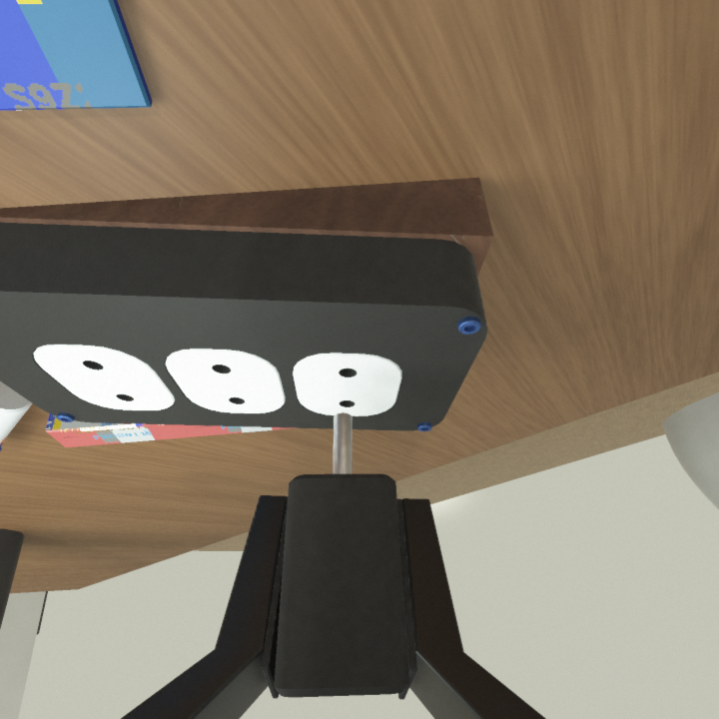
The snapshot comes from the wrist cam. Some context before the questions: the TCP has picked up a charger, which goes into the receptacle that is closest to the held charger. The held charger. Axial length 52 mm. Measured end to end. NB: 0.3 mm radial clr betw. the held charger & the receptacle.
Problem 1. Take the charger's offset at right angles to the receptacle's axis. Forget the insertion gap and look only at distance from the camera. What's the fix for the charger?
Move it away from the camera.
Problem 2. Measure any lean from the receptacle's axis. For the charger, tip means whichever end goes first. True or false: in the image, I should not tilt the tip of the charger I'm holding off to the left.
True
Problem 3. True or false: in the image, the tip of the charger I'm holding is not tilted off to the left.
False
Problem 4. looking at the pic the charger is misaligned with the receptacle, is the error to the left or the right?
to the left
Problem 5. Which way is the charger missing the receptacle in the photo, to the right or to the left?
It's missing it to the left.
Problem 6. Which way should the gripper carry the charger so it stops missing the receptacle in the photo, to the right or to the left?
It should carry it to the right.
